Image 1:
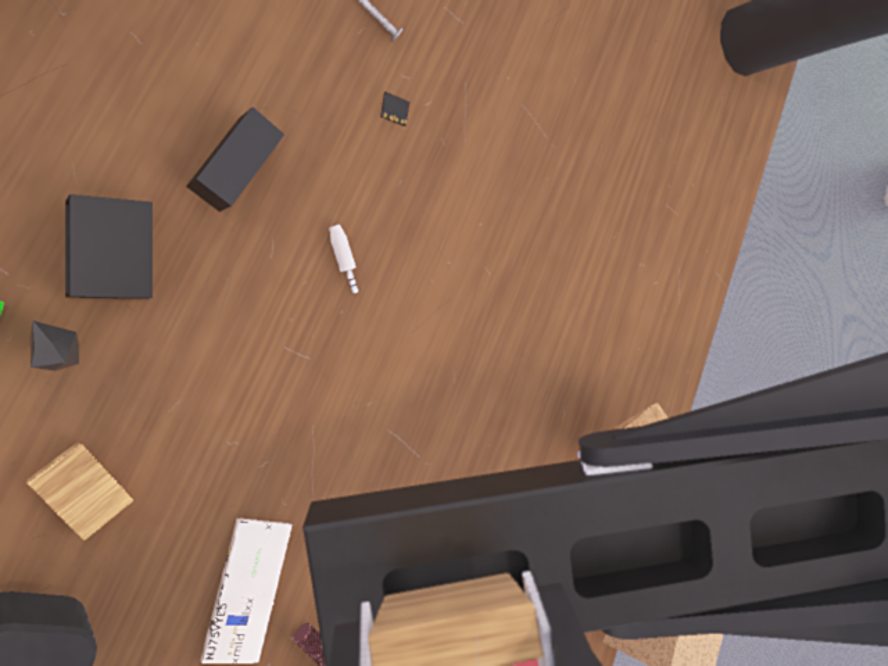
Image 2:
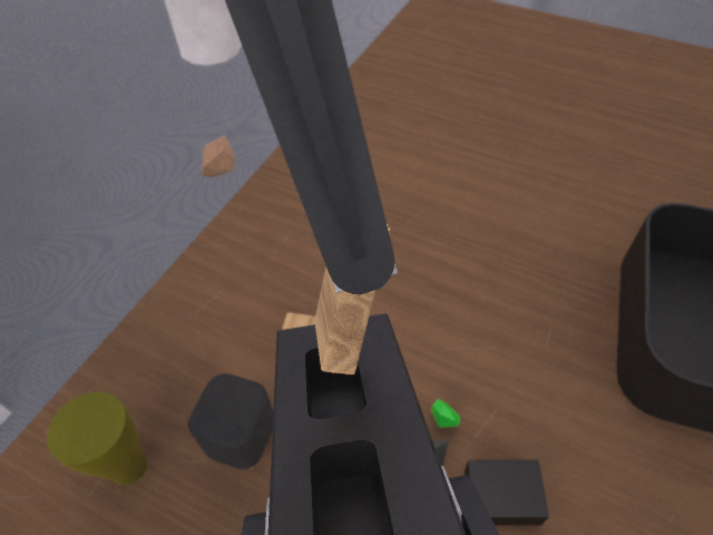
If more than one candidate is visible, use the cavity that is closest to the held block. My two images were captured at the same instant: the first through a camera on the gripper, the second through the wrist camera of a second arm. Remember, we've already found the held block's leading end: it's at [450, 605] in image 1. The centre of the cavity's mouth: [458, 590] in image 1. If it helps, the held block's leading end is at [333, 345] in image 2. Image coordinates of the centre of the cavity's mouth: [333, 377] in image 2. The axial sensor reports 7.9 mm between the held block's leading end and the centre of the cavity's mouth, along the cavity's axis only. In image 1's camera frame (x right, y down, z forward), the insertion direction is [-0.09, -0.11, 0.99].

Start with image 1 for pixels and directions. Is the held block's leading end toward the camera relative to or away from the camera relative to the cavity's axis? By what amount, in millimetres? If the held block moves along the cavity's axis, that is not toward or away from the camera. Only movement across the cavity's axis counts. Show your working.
Image 1: leading end at [450, 605], cavity at [458, 590]
Image 2: leading end at [333, 345], cavity at [333, 377]
Let g be the gap along the axis, d the offset away from image 1's camera, and s the offset to the right in image 1
s ≈ -2.2 mm
In image 1 it looks 2.5 mm out along the axis: 0.46 g + 0.89 d + 0.01 s = 2.5
In image 2 it looks 7.8 mm out along the axis: 0.83 g - 0.01 d - 0.56 s = 7.8
Solving: g = 7.9 mm, d = -1.2 mm
=> Toward, 1.2 mm
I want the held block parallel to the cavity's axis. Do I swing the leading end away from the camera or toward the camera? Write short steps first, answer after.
If it were straight, the held block would be seen about 28° from end-on
It's seen about 9° from end-on
Its tail end leans 28 - 9 = 19° toward the camera, so its leading end points away from the camera
=> Toward
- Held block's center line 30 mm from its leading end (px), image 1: [454, 637]
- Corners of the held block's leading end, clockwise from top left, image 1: [383, 596], [509, 572], [516, 614], [389, 638]
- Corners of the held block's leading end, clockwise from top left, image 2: [314, 320], [343, 324], [355, 375], [321, 371]
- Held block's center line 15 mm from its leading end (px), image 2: [345, 292]
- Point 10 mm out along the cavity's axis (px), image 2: [328, 343]
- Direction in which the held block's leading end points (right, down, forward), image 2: [-0.22, 0.92, 0.33]
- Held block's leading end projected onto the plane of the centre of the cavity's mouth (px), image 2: [337, 371]
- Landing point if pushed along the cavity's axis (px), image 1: [447, 586]
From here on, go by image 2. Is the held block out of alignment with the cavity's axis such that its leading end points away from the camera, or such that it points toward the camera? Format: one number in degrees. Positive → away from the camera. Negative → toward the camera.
-1
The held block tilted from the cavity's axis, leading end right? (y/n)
No
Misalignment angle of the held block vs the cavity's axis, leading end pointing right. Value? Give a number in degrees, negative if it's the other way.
-19
